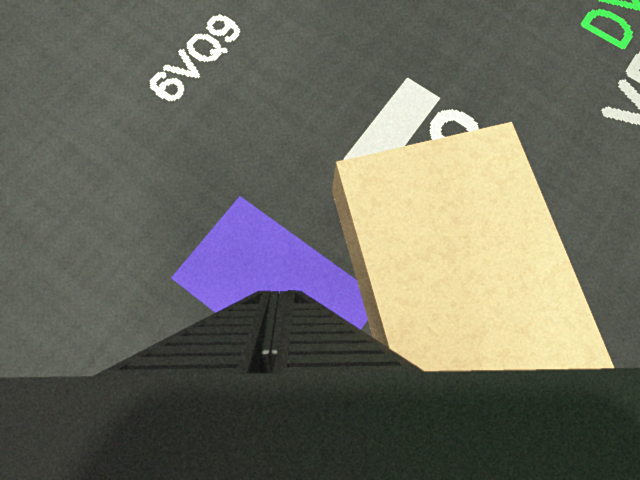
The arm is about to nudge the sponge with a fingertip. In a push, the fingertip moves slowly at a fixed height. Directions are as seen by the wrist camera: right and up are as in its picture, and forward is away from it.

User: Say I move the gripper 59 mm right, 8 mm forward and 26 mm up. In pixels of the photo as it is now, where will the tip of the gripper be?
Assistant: [456, 218]

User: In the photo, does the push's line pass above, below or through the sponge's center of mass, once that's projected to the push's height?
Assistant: Above it

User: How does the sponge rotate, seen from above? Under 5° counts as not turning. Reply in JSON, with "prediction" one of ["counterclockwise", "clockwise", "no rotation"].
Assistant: {"prediction": "clockwise"}

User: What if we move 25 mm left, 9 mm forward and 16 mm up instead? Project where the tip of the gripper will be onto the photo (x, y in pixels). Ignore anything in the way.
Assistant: [208, 248]

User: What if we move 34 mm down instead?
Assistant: [279, 410]

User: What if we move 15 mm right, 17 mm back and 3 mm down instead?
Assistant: [326, 323]
